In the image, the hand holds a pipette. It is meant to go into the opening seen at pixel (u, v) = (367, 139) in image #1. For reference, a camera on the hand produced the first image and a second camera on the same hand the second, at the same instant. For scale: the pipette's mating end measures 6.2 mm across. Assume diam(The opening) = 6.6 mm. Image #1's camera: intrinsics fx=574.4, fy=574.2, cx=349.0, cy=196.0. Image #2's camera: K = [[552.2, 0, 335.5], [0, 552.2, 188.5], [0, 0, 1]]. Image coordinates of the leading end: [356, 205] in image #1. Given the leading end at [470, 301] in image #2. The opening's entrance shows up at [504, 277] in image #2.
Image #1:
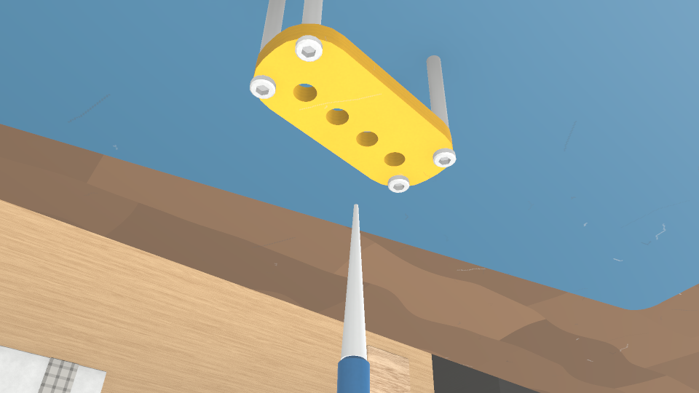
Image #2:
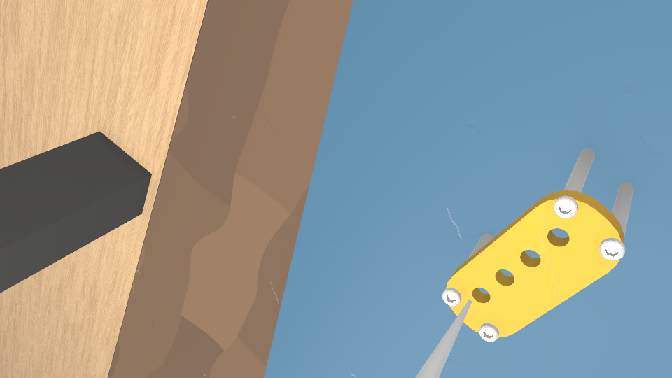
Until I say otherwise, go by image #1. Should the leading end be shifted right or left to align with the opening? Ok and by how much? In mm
Right, 3.1 mm
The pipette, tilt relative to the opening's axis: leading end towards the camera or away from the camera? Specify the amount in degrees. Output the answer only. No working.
0°
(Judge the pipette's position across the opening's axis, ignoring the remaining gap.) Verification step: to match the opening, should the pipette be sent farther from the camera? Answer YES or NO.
NO
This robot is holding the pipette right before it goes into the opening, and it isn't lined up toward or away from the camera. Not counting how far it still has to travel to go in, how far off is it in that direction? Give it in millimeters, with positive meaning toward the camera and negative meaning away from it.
-5.3 mm
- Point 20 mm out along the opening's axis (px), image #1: [367, 191]
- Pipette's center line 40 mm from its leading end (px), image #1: [354, 338]
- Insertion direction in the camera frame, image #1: [0.02, -0.79, 0.62]
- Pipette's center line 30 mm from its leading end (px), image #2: [436, 361]
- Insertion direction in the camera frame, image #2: [0.50, -0.40, 0.77]
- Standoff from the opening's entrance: 20.9 mm
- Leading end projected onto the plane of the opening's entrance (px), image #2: [488, 268]
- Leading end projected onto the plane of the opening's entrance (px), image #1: [356, 151]
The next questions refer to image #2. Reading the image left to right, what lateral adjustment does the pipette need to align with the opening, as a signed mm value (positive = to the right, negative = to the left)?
+6.1 mm
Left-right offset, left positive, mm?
6.1 mm
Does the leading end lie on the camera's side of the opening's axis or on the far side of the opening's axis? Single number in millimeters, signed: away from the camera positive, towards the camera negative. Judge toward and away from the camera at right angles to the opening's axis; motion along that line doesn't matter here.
-0.3
